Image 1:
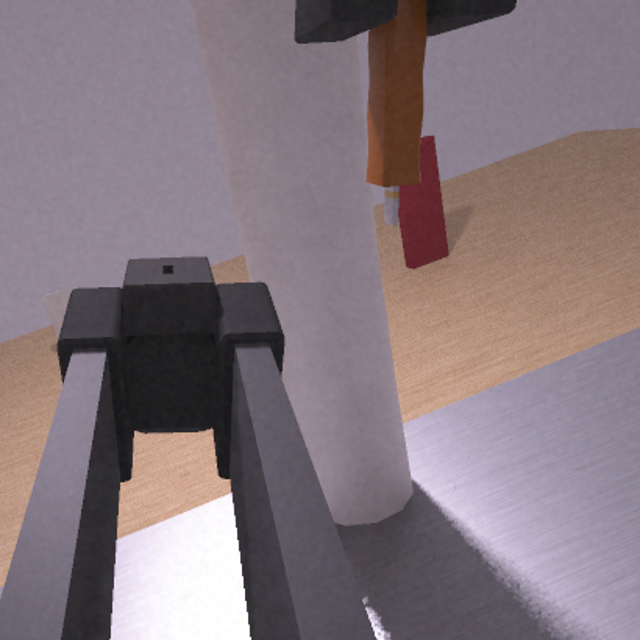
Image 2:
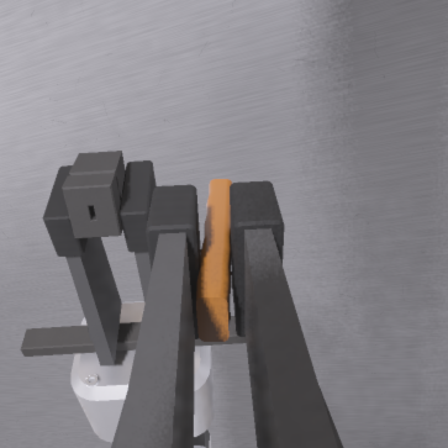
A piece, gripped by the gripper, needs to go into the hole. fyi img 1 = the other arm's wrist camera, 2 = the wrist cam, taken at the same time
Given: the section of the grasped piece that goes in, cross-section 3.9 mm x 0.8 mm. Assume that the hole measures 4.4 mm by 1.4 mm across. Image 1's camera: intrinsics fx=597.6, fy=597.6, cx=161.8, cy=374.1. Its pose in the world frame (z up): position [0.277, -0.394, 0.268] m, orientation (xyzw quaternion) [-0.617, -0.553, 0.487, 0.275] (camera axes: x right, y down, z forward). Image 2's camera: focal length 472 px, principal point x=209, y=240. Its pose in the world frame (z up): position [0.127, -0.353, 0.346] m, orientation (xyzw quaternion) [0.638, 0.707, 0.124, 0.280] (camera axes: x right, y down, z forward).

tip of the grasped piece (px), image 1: x=390, y=223
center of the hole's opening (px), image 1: x=168, y=269
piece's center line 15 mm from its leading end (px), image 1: x=393, y=118
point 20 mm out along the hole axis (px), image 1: x=163, y=121
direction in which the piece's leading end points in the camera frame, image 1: [0.12, 0.92, 0.38]
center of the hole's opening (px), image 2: x=92, y=213
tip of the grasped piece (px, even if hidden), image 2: x=222, y=187
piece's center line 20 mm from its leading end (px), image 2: x=219, y=228
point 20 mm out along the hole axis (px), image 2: x=76, y=257
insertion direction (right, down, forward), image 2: [-0.03, -0.55, 0.83]
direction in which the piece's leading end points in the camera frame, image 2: [0.05, -0.53, 0.85]
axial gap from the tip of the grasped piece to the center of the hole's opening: 4.1 mm
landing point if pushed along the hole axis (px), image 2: x=221, y=180
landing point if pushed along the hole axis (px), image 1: x=387, y=250
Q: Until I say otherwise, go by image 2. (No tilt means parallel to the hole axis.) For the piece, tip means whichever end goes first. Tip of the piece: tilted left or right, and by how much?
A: Right by 5°
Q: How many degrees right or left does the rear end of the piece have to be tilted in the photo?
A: 5° right.
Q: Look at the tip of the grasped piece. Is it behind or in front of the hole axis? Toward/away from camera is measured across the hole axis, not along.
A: in front
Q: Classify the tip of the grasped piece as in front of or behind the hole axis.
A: in front
